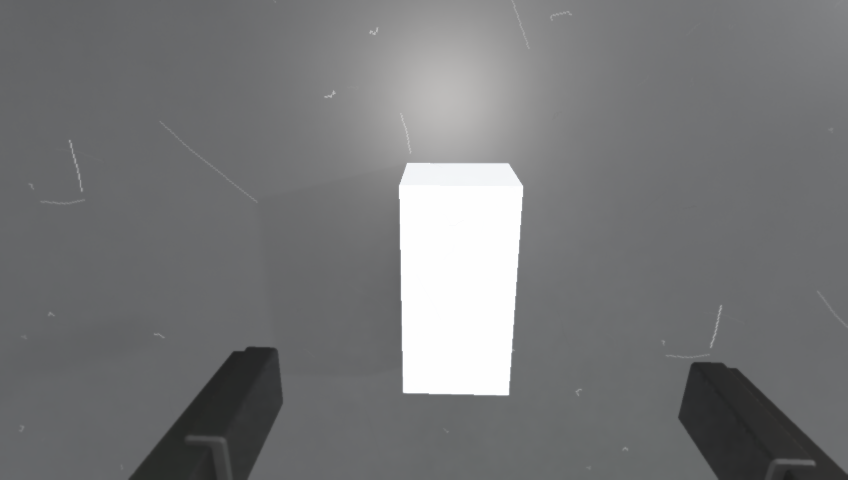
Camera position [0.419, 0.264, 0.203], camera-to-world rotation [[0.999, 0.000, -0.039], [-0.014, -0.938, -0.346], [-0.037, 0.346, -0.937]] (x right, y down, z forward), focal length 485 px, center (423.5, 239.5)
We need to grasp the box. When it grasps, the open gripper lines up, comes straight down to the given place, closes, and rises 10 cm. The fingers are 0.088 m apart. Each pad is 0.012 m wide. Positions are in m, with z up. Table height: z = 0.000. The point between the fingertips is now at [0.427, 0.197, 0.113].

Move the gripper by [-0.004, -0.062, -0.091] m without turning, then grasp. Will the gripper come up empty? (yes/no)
no
